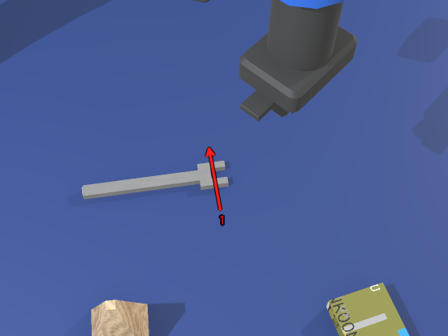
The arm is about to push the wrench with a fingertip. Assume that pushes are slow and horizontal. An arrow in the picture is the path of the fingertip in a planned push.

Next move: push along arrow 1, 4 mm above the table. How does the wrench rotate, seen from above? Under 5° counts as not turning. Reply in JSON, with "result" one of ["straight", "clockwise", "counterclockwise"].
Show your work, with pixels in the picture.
The push goes from [220, 209] to [209, 148].
In the picture, it goes mostly up.
The center of mass is at [161, 181].
The push's line passes right of the center of mass.
Pushing up, right of the center of mass, turns it counterclockwise.
Answer: {"result": "counterclockwise"}
